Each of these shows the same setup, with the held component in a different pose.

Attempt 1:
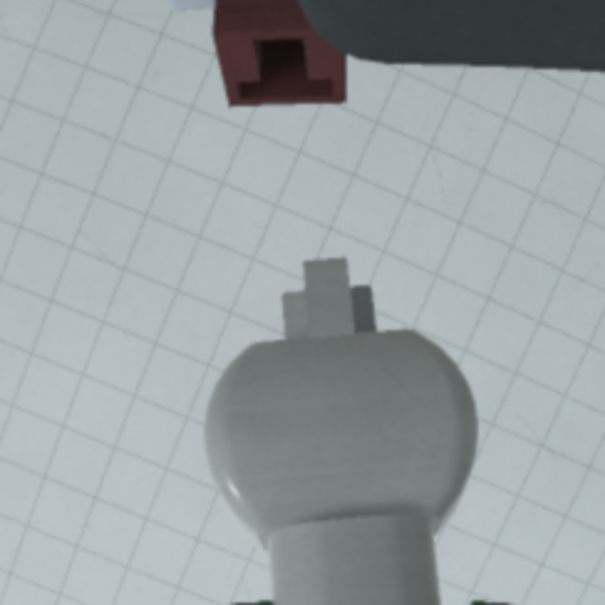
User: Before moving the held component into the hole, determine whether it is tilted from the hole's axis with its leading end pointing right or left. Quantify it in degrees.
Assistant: 5° left
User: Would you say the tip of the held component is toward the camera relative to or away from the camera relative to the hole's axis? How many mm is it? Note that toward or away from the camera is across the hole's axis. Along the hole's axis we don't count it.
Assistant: 12.1 mm away
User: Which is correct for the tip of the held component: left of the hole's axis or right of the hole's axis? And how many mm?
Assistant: 6.4 mm right
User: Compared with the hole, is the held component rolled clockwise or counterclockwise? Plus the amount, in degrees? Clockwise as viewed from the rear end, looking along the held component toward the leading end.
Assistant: 2° clockwise
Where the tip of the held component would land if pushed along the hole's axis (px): (327, 120)
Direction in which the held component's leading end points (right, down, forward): [-0.09, -0.96, 0.27]
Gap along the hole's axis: 25.9 mm

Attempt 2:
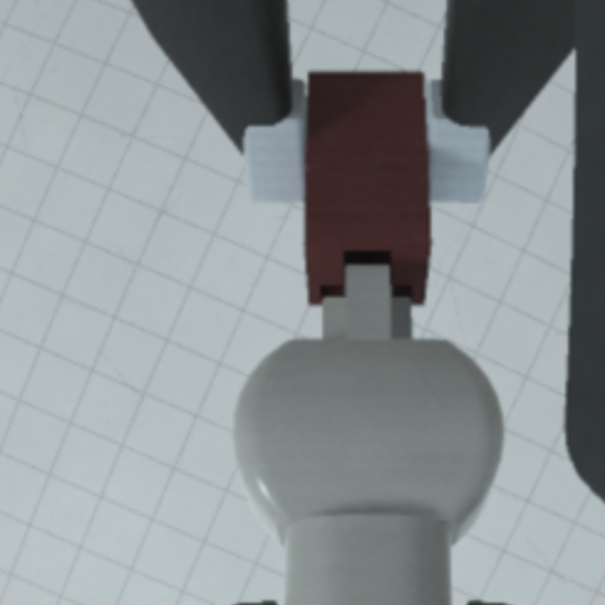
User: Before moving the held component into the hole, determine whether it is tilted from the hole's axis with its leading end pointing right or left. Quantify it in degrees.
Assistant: 0°
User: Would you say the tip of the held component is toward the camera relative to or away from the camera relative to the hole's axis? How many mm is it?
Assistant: 0.0 mm
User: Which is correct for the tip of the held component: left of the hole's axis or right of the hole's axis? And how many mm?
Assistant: 0.0 mm
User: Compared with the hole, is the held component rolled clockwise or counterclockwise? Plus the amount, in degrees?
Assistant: 0°
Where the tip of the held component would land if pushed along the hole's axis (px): (367, 276)
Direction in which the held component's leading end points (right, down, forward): [0.01, -0.95, 0.33]
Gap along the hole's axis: 1.8 mm

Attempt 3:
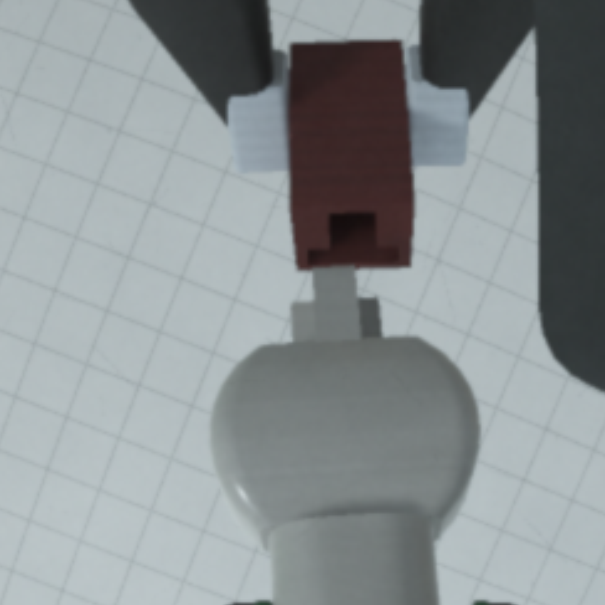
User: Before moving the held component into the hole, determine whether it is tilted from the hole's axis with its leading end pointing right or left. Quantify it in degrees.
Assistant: 2° left
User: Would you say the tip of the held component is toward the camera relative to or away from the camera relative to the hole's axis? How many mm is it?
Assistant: 0.6 mm away
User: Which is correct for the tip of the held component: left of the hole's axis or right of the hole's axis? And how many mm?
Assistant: 2.8 mm left
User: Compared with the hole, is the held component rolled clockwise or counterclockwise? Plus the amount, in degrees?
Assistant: 1° clockwise
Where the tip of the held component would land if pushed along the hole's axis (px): (333, 241)
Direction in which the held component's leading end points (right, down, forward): [-0.06, -0.94, 0.33]
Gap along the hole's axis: 7.8 mm
